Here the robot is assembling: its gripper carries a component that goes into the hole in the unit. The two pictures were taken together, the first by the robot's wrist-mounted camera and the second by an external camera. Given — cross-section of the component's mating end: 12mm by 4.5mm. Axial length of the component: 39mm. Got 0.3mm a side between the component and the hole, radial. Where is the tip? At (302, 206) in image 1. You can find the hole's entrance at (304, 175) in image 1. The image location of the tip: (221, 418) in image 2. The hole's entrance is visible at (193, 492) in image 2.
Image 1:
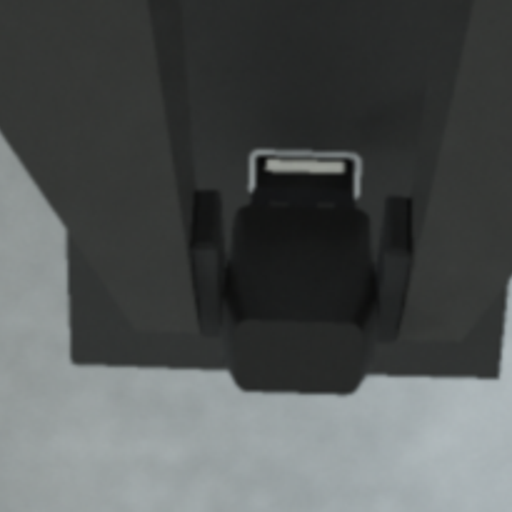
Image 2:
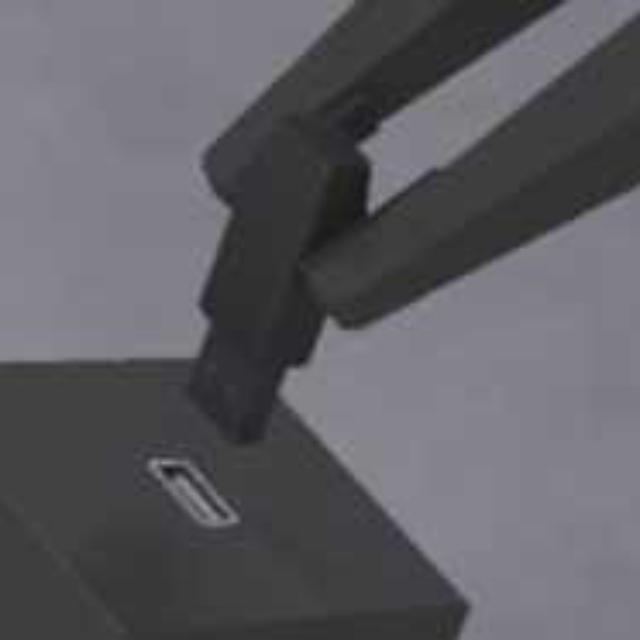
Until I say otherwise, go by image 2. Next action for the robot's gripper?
It's lined up and straight, so guide it straight in.
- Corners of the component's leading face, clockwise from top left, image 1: (252, 186), (354, 190), (353, 225), (251, 222)
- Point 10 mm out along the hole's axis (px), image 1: (303, 203)
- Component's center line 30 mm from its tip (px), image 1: (299, 314)
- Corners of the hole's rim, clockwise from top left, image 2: (153, 465), (184, 463), (233, 520), (202, 522)
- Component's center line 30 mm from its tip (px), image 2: (300, 209)
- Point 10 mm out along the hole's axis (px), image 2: (218, 427)
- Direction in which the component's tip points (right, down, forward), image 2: [-0.33, 0.70, 0.64]
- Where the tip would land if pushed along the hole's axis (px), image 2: (193, 492)
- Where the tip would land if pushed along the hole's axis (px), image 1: (303, 174)
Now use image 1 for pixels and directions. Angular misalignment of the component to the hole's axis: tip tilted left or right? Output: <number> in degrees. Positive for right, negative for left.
0
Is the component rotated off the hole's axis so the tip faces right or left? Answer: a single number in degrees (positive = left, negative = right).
0
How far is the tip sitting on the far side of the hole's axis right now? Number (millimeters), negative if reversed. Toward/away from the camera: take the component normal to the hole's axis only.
-0.1
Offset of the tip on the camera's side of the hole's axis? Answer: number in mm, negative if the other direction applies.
+0.1
